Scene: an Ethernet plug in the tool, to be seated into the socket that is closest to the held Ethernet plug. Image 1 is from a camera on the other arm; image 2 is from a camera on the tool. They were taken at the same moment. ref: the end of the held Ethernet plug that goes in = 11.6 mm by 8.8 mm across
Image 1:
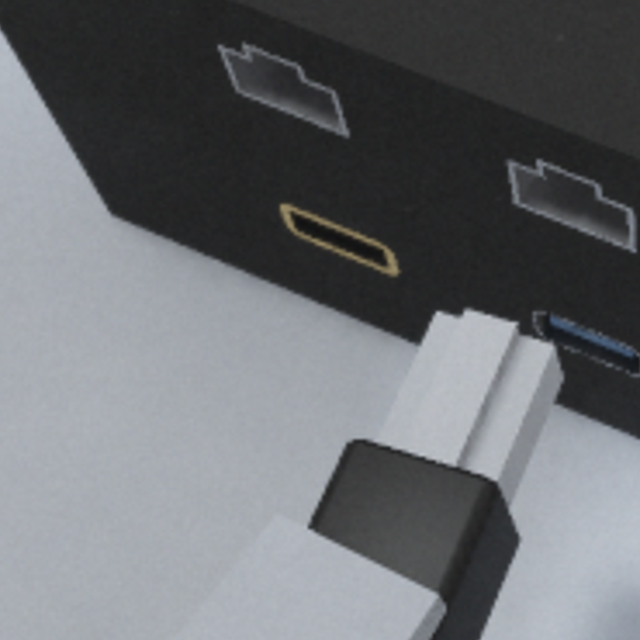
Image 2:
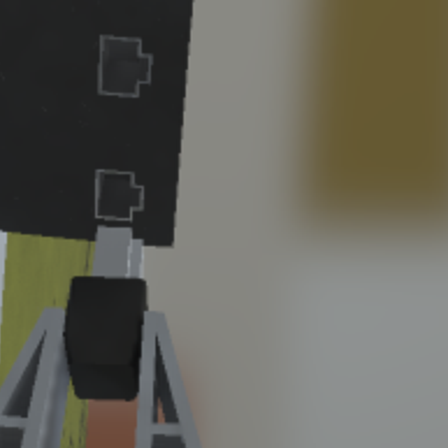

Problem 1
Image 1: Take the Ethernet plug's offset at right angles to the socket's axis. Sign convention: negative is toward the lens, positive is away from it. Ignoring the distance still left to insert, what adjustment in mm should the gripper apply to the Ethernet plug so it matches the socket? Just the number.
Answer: 1.9
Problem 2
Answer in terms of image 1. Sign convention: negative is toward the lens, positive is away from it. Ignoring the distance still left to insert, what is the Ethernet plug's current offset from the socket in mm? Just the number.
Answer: -1.9
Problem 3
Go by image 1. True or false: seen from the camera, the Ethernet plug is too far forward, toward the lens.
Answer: True
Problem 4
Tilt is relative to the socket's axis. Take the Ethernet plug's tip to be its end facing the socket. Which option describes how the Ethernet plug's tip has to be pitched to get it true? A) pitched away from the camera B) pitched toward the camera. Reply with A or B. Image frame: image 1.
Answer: B
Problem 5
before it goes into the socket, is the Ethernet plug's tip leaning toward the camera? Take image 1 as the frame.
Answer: no
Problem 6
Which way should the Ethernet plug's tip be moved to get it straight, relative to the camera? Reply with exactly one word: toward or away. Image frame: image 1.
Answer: toward
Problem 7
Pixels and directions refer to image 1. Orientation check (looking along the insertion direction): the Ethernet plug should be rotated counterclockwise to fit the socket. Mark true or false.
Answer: False
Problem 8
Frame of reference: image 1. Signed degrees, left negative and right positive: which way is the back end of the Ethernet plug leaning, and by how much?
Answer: +5.0°
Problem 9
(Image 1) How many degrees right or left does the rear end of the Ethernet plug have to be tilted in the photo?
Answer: 5.0° left.
